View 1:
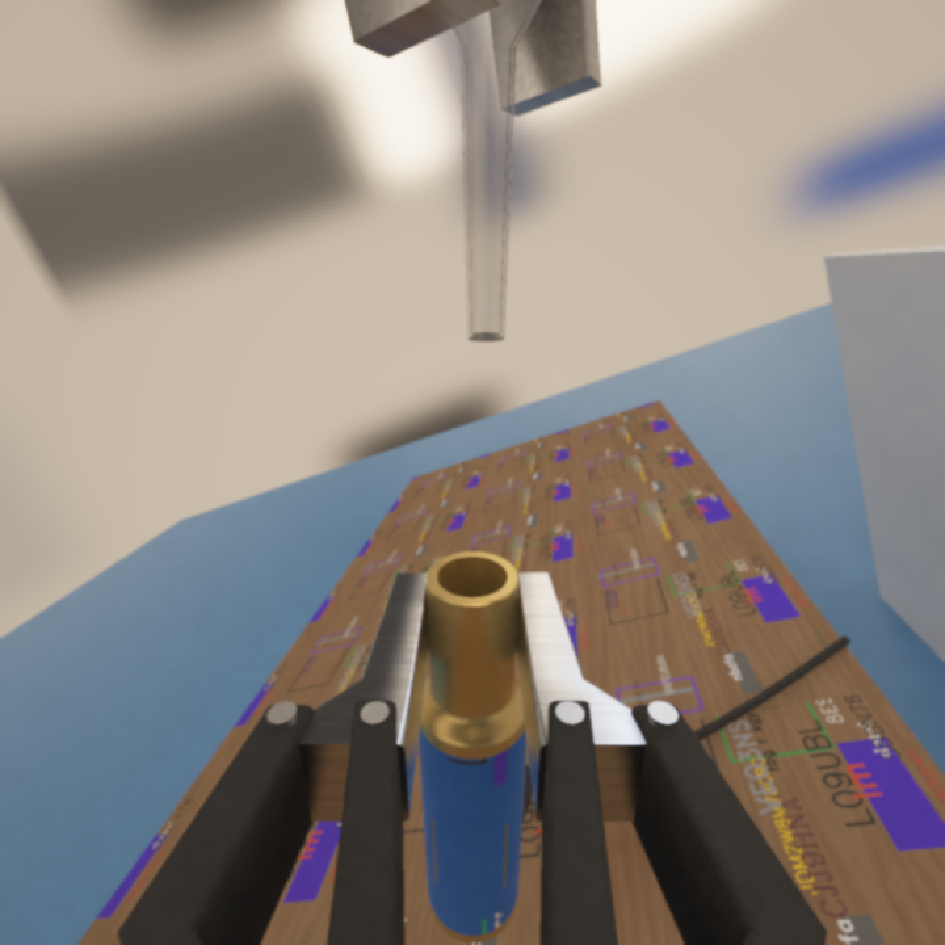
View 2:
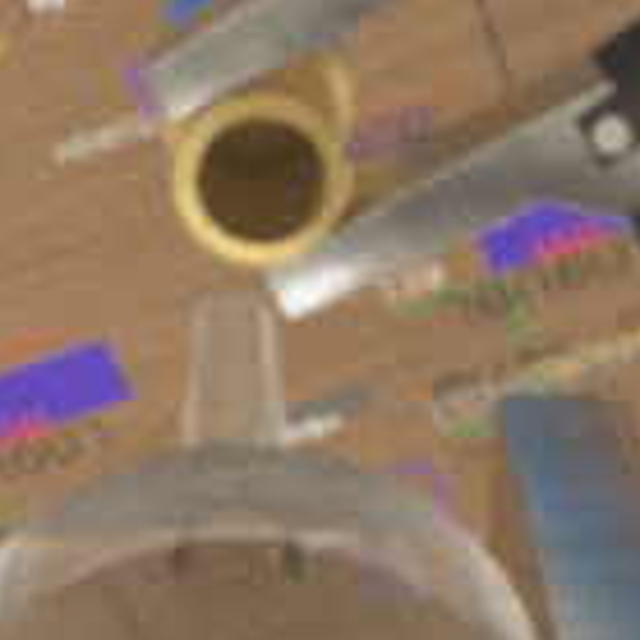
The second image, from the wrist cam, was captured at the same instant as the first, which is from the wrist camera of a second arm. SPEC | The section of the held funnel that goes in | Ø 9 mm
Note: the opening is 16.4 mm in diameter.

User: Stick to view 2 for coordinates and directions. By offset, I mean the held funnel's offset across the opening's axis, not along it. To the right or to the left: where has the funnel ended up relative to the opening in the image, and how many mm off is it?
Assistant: To the left, 3.4 mm

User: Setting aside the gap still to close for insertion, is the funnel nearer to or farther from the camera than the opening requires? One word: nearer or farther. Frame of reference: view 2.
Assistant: nearer

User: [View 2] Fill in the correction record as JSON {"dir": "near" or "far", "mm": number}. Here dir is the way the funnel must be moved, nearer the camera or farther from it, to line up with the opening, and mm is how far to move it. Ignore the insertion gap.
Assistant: {"dir": "far", "mm": 1.3}
